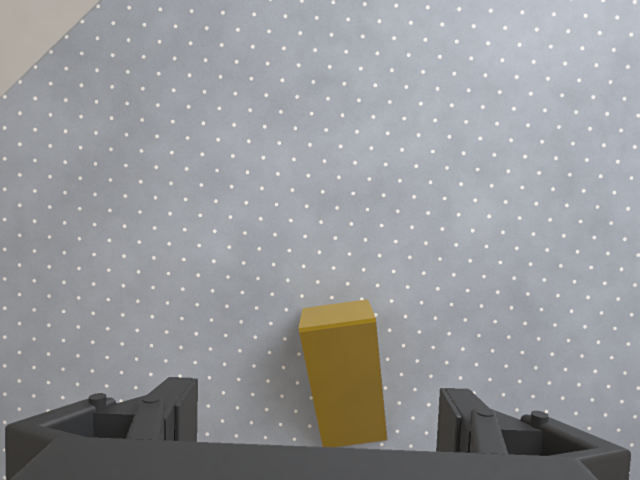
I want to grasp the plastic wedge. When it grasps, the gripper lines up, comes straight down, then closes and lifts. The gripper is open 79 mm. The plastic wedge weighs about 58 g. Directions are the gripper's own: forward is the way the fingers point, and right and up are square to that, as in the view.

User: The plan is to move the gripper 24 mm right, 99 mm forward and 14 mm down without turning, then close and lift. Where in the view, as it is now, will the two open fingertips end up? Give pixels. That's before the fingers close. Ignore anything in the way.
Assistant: (290, 359) and (441, 365)

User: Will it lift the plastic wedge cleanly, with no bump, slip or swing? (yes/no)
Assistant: yes
